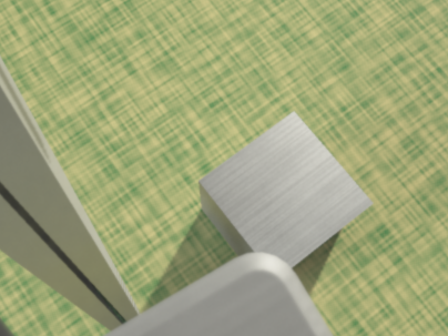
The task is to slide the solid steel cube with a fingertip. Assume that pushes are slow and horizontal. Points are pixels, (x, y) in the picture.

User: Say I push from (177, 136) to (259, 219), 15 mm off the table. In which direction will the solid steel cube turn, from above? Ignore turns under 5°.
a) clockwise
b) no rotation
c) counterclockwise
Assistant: c
